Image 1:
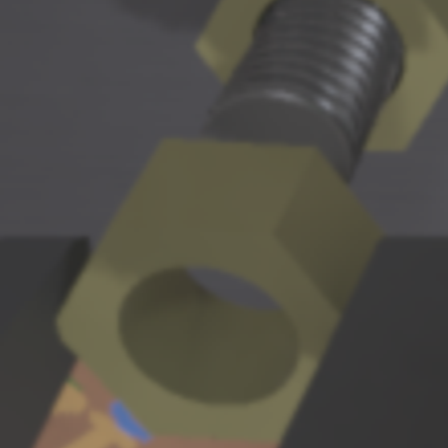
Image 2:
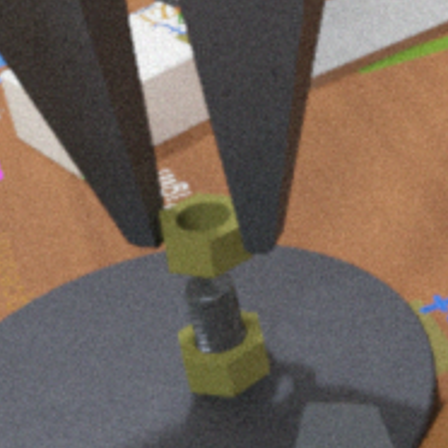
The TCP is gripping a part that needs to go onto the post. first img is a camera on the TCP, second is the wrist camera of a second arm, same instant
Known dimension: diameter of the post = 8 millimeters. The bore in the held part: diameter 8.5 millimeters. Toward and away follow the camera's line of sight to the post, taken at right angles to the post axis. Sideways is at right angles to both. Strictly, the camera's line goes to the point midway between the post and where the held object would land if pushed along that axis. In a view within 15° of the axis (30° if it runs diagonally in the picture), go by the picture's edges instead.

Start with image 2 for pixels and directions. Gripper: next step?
Swing the part's tail end 3.5 deg left, pivoting on its leading end. Shift the part 1.1 mm left and 2.1 mm to the near side. Then push it straight on.
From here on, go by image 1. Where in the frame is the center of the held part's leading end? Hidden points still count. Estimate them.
(256, 243)
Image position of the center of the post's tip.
(274, 157)
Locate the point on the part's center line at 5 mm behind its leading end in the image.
(222, 311)
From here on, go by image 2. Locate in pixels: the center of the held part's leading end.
(209, 253)
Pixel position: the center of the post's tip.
(208, 284)
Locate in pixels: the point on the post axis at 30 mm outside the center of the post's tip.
(170, 120)
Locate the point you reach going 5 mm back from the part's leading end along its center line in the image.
(204, 226)
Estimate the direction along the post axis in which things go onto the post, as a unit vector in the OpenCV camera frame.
[0.08, 0.85, 0.51]
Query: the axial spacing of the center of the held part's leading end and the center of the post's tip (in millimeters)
4.1 mm
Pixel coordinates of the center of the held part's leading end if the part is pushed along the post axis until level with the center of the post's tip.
(213, 275)
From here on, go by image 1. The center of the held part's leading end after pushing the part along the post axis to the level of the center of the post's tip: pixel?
(281, 195)
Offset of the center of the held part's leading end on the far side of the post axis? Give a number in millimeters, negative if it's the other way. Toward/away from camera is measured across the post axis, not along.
+2.0
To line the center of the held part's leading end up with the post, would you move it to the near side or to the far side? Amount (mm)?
Near side, 2.0 mm
